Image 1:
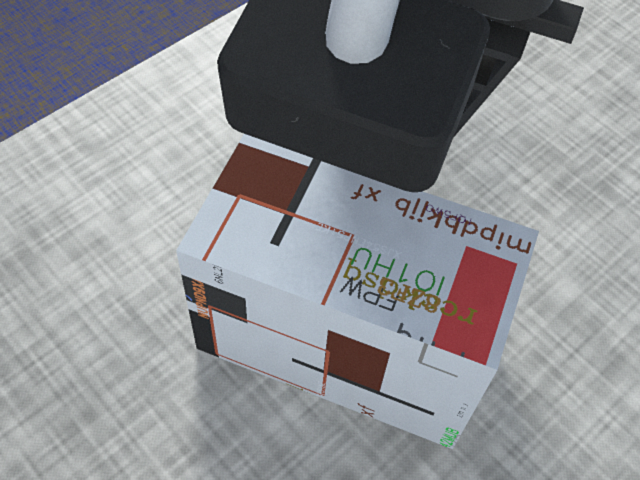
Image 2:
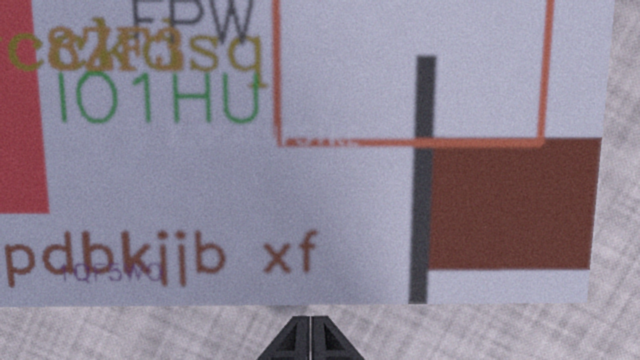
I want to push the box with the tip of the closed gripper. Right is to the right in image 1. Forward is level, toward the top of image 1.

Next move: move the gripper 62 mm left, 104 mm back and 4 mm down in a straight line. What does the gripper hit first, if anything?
The box
